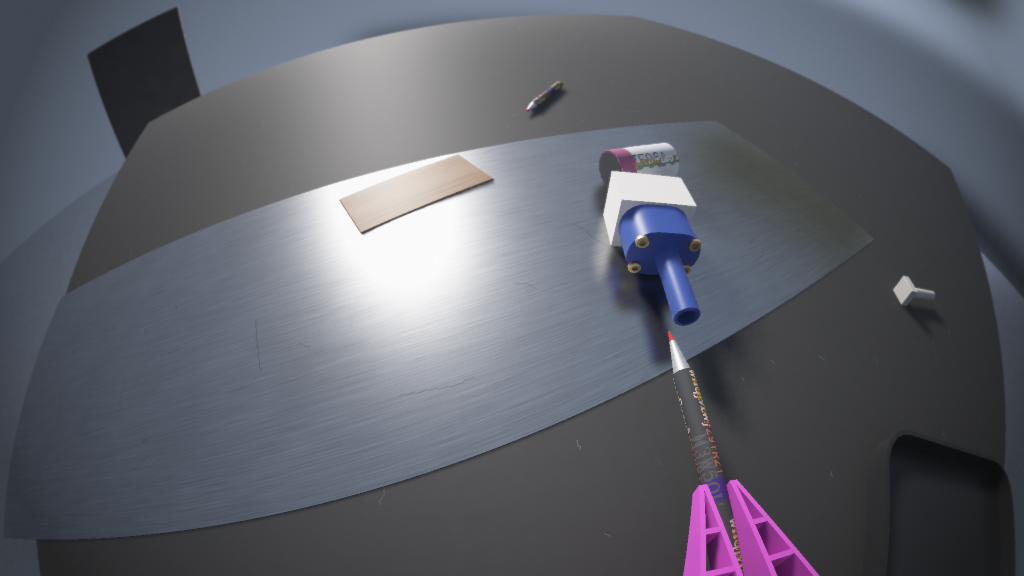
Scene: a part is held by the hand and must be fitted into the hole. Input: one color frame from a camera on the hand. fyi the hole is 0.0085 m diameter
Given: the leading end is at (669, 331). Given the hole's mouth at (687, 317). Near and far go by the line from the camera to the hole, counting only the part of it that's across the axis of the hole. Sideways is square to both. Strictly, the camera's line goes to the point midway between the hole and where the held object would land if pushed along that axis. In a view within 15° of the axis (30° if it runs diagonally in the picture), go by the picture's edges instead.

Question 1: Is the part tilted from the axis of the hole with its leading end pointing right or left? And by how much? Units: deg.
Left, 3 deg

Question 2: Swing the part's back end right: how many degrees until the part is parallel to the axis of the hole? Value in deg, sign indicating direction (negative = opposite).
-3

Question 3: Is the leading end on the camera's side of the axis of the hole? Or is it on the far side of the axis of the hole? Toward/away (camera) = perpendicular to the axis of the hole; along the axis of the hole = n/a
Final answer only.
Camera's side

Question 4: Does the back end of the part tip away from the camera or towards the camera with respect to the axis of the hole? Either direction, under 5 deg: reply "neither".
neither

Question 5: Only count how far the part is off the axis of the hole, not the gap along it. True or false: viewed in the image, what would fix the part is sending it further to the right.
True

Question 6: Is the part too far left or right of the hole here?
left
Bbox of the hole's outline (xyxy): [677, 310, 696, 323]
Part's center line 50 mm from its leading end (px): (705, 454)
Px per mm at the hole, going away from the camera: 1.4
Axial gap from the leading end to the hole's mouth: 8.8 mm
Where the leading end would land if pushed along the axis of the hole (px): (664, 314)
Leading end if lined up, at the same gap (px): (692, 334)
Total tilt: 4 deg
